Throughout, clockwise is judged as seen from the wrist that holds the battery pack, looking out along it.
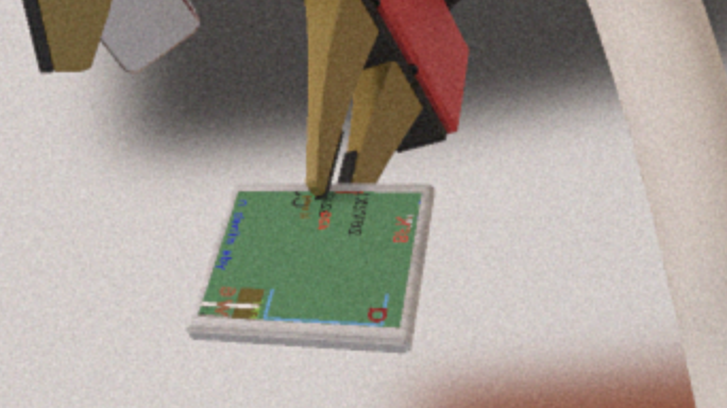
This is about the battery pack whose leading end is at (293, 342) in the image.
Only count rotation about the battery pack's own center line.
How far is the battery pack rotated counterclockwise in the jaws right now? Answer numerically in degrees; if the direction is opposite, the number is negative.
19
